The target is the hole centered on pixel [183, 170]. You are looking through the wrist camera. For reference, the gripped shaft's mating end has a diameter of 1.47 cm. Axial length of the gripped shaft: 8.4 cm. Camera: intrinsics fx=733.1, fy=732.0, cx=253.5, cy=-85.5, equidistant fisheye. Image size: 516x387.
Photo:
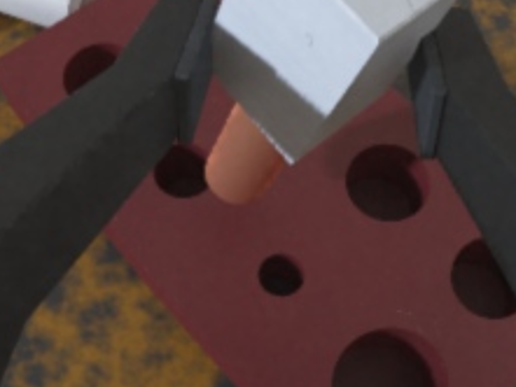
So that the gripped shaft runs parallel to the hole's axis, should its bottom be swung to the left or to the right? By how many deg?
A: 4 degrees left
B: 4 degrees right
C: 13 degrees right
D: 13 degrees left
C

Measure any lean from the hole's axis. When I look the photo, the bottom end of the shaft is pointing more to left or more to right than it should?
left

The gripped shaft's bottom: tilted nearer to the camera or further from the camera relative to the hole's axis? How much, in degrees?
2 degrees further

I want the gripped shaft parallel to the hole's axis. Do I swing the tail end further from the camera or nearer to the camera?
further

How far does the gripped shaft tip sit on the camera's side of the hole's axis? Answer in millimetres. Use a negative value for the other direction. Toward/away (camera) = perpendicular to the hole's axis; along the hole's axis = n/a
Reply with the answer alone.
8.3

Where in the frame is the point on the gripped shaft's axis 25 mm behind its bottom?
(263, 130)

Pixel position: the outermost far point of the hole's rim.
(182, 142)

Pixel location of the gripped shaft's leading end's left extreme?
(212, 177)

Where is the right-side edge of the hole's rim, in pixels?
(214, 168)

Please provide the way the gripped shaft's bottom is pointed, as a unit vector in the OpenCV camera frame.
[-0.24, 0.66, 0.71]

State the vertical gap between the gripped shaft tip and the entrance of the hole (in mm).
12.6

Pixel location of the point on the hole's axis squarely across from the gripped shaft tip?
(180, 148)

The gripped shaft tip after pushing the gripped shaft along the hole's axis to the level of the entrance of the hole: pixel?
(235, 197)
